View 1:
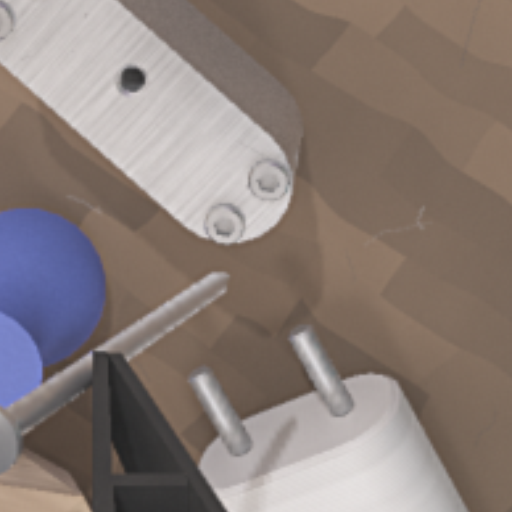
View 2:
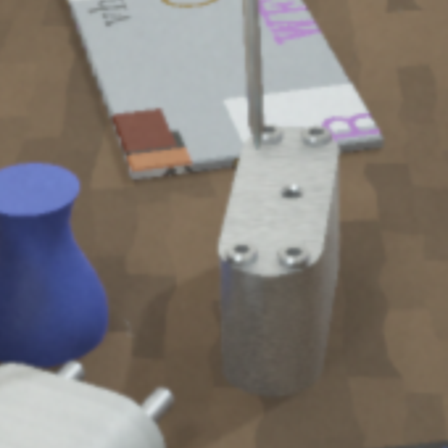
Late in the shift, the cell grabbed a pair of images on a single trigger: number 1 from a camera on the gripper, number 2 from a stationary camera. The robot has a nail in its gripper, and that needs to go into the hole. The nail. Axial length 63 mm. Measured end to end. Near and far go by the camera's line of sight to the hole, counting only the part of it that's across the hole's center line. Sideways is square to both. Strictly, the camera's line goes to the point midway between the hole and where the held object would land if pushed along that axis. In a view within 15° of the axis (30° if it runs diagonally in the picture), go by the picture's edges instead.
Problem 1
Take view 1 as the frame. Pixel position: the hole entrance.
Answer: (131, 80)
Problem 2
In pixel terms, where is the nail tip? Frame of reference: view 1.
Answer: (228, 275)
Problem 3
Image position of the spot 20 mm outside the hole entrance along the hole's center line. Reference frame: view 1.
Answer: (105, 121)
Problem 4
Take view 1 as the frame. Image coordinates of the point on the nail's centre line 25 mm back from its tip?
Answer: (152, 327)
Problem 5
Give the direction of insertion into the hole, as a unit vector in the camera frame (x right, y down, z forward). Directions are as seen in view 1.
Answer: [0.21, -0.25, 0.95]
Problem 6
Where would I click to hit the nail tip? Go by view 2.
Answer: (257, 149)
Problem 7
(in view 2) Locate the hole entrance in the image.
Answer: (291, 192)
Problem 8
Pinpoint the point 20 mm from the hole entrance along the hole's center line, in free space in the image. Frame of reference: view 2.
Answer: (290, 102)
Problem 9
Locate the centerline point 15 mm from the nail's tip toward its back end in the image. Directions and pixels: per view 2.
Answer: (253, 68)
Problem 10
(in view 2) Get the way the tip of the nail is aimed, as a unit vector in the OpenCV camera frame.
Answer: [0.07, 0.98, 0.21]
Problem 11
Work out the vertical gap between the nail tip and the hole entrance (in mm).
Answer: 24
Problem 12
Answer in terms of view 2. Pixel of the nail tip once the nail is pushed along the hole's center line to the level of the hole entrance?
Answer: (259, 261)
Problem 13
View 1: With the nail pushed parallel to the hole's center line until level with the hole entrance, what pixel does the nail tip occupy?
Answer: (245, 210)
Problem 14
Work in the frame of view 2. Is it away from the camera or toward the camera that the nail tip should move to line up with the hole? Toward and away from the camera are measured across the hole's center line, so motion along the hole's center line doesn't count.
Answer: away
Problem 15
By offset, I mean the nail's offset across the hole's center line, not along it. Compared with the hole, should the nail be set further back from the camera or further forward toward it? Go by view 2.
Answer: Further back
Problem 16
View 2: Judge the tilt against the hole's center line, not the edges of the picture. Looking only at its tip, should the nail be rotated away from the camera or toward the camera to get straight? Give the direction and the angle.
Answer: Away from the camera, 16.8°
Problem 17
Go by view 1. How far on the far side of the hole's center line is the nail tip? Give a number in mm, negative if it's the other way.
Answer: +12
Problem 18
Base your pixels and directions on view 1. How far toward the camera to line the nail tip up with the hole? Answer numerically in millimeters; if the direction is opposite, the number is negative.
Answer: +12
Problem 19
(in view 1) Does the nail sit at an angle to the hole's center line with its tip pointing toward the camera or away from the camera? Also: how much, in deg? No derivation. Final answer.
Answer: 2.3° away
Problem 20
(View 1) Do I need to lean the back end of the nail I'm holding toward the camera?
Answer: No.
